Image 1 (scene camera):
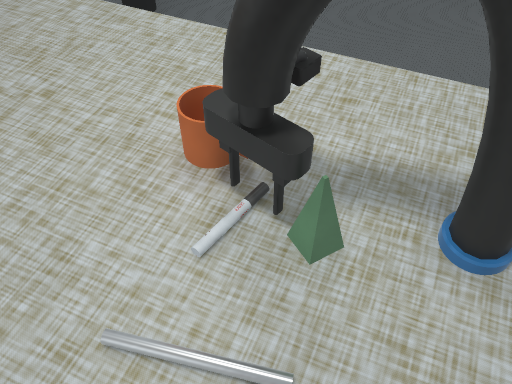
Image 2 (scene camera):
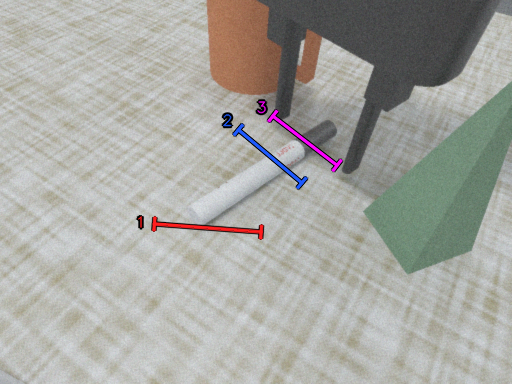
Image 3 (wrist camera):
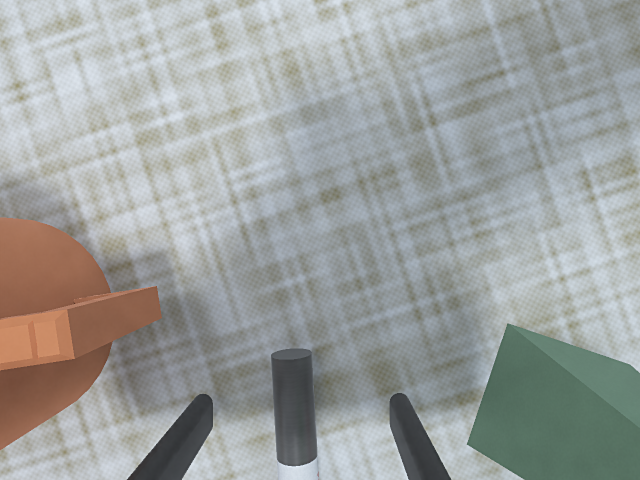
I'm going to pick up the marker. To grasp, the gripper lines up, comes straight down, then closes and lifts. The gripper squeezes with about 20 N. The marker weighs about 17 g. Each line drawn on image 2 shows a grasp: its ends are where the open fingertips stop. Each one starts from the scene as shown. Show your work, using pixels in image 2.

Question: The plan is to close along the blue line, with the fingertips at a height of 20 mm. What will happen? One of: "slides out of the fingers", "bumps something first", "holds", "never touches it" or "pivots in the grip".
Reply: Open fingertips: (238, 129) and (301, 182)
Way in: clear.
Between the pads: nothing. They close 4 mm short of it.
Answer: never touches it

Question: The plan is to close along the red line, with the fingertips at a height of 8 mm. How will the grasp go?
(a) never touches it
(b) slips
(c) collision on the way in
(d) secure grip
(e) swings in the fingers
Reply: Open fingertips: (154, 223) and (261, 231)
Way in: clear.
The fingers overlap it by 7 mm from their tips.
They meet a corner or a slope.
That's too steep for friction to hold.
Answer: b
